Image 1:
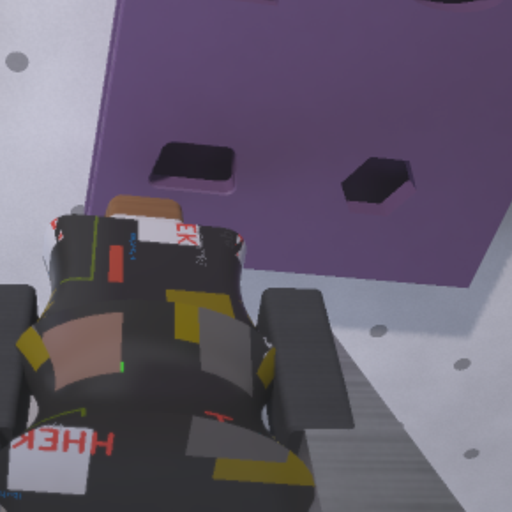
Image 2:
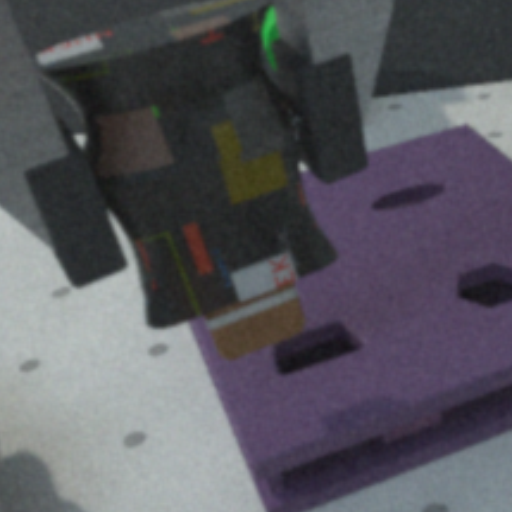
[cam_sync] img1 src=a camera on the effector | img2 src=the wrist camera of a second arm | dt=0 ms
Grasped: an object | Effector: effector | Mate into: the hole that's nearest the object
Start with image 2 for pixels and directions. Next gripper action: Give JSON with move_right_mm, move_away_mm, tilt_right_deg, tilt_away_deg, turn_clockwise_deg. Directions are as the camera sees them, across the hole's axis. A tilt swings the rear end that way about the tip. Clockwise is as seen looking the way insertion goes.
{"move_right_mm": 10.6, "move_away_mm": 7.5, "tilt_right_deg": 4, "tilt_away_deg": -6, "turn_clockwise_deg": 2}
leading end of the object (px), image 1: (143, 216)
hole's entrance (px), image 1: (196, 168)
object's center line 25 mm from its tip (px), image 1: (146, 294)
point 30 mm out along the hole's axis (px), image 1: (215, 263)
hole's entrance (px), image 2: (315, 345)
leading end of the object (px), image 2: (260, 336)
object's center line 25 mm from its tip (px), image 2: (222, 227)
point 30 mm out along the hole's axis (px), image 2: (288, 228)
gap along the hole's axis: 11.2 mm
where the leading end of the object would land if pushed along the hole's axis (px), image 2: (271, 378)
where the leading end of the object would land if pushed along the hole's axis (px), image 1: (140, 183)
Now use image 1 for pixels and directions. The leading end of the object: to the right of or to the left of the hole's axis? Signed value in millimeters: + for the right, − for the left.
-12.8
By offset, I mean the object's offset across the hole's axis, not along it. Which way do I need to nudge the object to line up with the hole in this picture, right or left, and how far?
Right, 12.8 mm
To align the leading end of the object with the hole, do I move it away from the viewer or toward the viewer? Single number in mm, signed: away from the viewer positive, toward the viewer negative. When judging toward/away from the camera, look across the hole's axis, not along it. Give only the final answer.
-2.2
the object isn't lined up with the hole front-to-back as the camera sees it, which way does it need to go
forward, toward the camera
